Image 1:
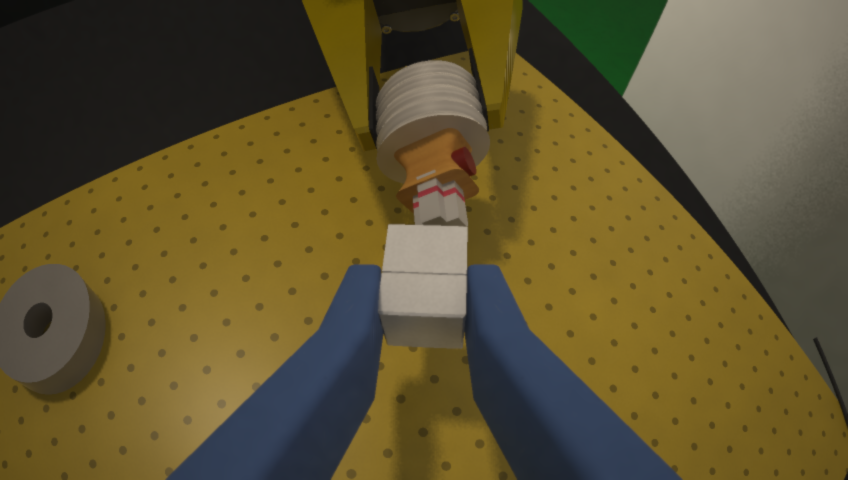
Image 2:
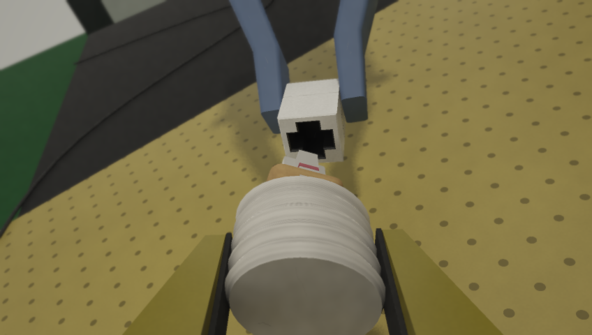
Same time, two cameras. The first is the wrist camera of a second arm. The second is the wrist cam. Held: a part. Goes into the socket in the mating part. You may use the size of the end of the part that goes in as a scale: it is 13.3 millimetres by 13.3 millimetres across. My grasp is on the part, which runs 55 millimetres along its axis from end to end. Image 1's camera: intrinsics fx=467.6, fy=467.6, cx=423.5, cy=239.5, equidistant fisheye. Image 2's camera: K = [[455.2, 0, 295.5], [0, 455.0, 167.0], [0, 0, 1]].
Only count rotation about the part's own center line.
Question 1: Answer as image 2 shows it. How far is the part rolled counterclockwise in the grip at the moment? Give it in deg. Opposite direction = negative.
-20

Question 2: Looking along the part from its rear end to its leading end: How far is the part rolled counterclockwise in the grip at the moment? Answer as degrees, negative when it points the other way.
-20

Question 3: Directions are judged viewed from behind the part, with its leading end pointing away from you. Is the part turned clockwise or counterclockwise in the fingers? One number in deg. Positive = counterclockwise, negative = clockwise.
-20
